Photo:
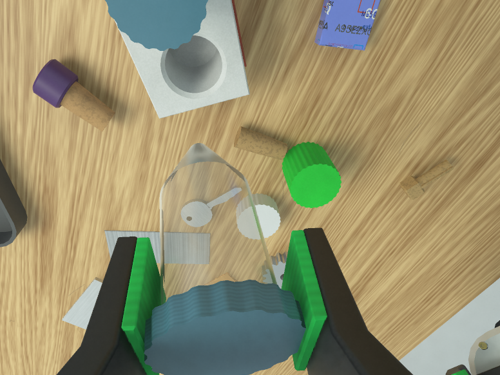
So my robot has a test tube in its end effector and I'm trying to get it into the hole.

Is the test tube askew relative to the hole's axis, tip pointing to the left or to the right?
Left
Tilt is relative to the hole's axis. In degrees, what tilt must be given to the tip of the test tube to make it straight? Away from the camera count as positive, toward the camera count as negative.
-3°
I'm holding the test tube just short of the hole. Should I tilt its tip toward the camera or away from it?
Toward the camera.
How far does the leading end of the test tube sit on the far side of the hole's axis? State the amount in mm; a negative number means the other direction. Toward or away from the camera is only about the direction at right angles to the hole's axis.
-6
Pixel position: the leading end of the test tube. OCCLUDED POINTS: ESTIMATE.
(198, 151)
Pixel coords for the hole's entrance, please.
(194, 68)
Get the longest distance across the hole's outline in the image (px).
59 px
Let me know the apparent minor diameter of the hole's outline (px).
57 px
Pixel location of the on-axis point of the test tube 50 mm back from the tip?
(218, 287)
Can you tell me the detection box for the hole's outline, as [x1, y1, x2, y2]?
[164, 37, 222, 94]
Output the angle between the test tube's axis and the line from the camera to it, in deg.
35°
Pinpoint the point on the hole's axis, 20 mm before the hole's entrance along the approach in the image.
(195, 91)
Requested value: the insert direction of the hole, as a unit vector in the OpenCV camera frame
[-0.09, -0.78, 0.62]
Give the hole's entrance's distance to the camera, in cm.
16.8 cm
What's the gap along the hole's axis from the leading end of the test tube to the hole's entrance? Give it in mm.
67 mm
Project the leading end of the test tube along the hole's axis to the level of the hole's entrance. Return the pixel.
(192, 53)
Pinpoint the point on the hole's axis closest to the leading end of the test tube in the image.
(200, 166)
